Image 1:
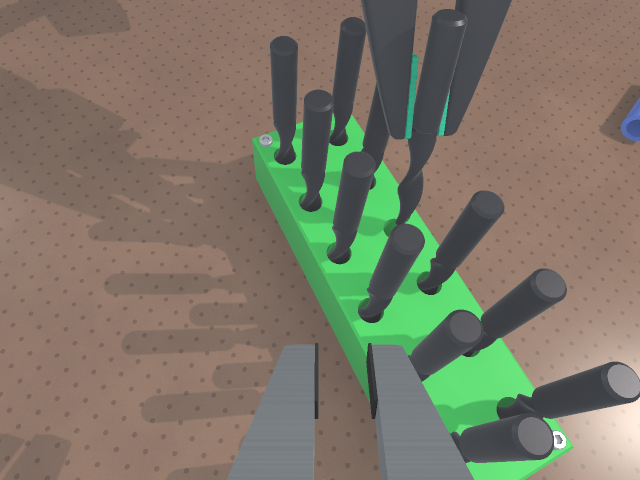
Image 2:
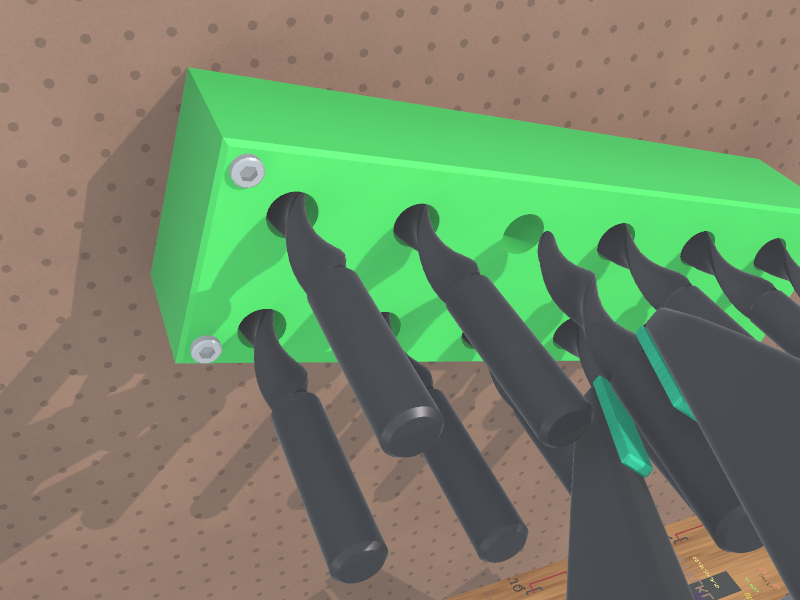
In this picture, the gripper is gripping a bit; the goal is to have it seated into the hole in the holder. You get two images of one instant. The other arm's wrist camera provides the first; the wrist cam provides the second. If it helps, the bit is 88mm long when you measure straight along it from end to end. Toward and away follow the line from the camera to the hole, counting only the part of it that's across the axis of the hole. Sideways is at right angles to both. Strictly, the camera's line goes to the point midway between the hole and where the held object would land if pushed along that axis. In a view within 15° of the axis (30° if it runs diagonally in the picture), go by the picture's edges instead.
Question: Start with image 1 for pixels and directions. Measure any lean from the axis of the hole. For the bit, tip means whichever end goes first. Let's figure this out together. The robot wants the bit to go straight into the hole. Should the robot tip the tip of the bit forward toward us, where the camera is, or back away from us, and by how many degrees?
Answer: Back away from us, 11 degrees.
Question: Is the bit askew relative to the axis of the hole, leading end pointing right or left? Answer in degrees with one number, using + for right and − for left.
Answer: 8
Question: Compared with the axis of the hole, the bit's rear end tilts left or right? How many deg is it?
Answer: left, 8°
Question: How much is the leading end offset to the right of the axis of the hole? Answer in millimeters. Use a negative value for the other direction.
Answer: 1.3
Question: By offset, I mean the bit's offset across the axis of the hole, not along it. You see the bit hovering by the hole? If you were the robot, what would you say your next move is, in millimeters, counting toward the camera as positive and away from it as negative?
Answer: +0.9 mm
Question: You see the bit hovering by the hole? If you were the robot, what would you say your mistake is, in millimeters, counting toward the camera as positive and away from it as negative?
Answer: -0.9 mm
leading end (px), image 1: (403, 218)
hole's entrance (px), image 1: (395, 229)
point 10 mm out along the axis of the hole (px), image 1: (400, 218)
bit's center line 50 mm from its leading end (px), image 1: (425, 122)
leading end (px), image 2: (547, 250)
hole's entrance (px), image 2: (523, 234)
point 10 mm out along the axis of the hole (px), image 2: (544, 256)
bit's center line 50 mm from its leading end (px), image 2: (639, 377)
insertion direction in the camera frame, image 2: [-0.37, -0.57, 0.73]
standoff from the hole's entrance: 9.7 mm
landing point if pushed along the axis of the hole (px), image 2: (527, 229)
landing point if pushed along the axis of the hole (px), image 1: (398, 228)
